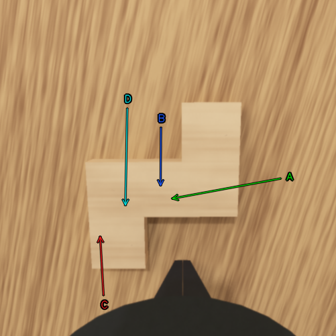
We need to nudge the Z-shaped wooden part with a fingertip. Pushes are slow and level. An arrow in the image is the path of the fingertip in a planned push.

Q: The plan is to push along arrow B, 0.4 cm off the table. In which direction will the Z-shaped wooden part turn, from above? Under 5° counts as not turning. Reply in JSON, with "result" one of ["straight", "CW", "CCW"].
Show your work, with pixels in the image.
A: The push goes from (160, 127) to (160, 185).
In the image, it goes mostly down.
The center of mass is at (163, 187).
The push's line passes through the center of mass.
Pushing down, through the center of mass, slides it with almost no turn.
Answer: {"result": "straight"}
